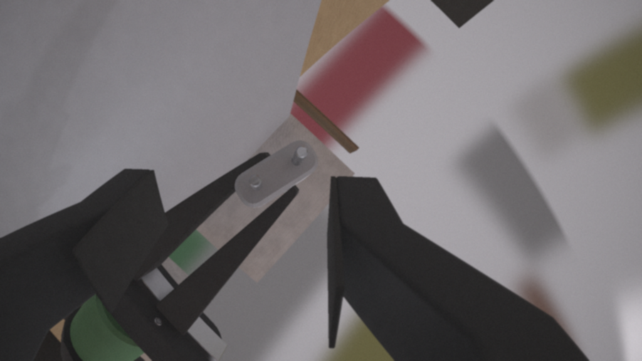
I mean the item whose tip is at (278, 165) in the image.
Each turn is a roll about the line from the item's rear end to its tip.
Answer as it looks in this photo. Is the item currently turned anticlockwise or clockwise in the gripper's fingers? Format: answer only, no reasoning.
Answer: clockwise
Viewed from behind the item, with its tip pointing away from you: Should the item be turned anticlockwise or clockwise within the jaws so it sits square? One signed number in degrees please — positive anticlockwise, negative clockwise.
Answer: -8
